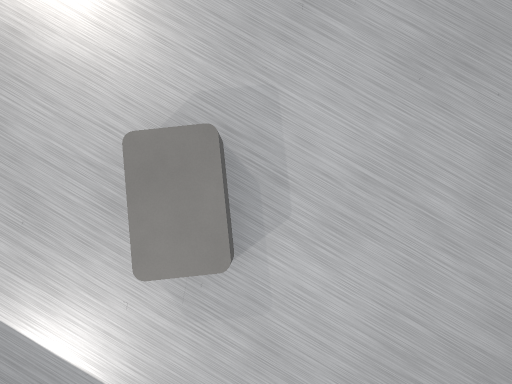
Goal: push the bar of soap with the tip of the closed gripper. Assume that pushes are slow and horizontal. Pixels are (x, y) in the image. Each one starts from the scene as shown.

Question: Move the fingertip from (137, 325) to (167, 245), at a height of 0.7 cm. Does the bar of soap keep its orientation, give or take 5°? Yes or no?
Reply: Yes

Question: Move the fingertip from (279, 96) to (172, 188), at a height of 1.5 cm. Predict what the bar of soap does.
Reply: It slides, and turns counterclockwise by about 25° (seen from above).

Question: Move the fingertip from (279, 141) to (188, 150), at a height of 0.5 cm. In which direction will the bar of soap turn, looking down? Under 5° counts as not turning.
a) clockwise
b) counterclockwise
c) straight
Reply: b

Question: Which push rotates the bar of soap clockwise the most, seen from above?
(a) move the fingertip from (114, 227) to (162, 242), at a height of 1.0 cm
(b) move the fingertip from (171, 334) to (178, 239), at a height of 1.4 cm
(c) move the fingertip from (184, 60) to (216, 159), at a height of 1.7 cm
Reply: (c)

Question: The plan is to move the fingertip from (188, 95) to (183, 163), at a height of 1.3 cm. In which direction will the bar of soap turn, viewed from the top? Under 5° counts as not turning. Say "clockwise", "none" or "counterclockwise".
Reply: none

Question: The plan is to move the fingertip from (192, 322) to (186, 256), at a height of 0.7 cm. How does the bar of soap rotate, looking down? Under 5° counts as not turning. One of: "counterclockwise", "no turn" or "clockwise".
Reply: no turn
